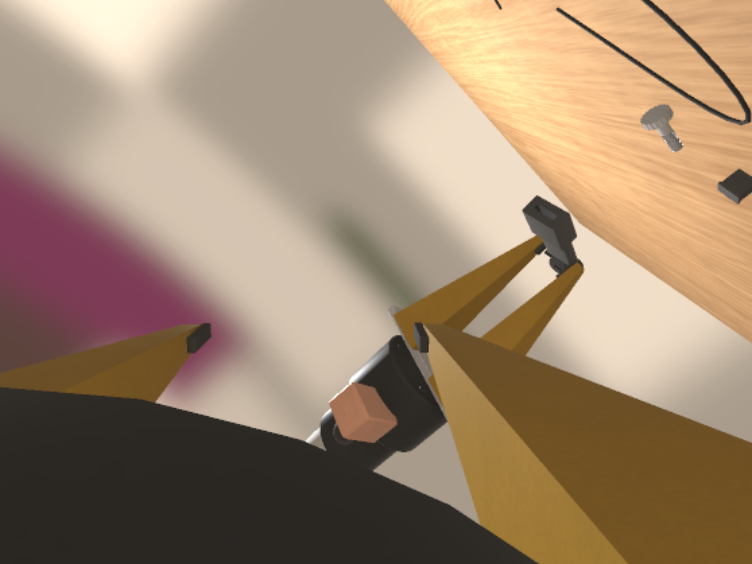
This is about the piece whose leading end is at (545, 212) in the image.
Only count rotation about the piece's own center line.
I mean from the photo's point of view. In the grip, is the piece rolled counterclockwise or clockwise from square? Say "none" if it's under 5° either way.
Counterclockwise
